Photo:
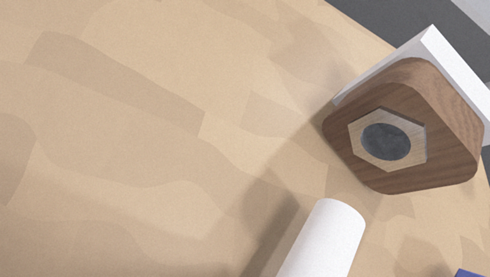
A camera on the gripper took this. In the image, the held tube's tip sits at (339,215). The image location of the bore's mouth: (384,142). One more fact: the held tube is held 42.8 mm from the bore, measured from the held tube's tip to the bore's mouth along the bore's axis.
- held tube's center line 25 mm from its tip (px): (314,269)
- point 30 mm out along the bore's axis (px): (360,182)
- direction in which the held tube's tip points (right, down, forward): [0.57, -0.61, 0.54]
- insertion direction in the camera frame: [0.64, -0.54, 0.55]
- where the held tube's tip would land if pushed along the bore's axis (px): (374,156)
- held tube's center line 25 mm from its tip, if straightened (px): (309,264)
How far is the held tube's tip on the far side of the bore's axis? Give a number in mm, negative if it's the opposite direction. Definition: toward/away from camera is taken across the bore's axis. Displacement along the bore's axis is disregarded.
10.5
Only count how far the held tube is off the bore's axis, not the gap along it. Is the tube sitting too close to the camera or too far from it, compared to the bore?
Too far
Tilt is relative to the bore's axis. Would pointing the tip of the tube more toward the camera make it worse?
Yes
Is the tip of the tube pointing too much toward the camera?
Yes
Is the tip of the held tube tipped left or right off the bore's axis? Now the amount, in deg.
left, 5°
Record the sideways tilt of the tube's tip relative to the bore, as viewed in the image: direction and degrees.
Left, 5°
